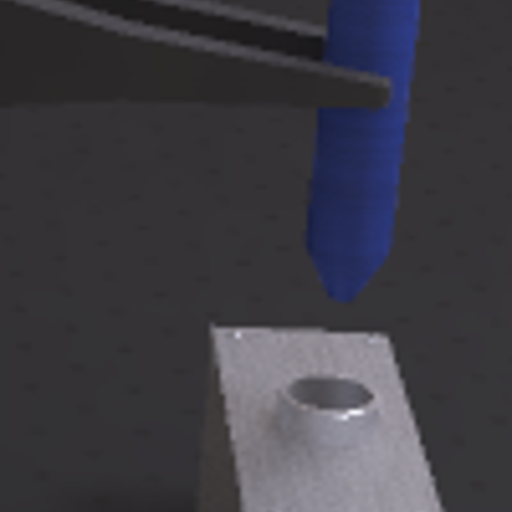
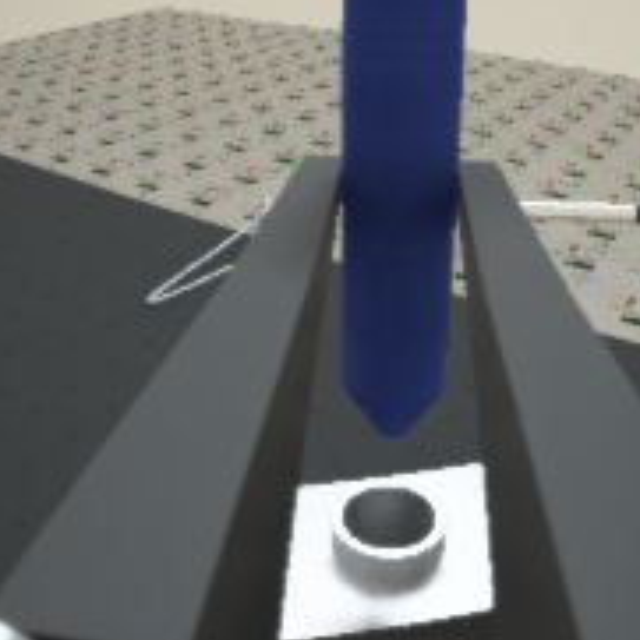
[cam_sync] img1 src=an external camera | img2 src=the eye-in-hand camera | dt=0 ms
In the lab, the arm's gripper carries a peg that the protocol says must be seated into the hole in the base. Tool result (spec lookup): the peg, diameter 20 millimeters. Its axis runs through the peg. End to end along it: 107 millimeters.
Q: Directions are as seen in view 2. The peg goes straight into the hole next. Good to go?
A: Yes. It's lined up and straight, so push it straight in.
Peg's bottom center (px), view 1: (341, 297)
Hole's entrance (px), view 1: (330, 393)
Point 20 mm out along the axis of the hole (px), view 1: (338, 314)
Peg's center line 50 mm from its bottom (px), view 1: (365, 85)
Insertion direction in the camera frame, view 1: [-0.07, 0.84, 0.54]
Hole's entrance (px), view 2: (389, 516)
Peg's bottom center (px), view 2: (392, 429)
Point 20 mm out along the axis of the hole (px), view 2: (392, 446)
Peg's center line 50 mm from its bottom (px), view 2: (398, 197)
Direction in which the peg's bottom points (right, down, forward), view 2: [-0.03, 0.94, 0.33]
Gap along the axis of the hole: 24.4 mm
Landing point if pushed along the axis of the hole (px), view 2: (389, 515)
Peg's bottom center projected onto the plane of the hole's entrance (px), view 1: (330, 393)
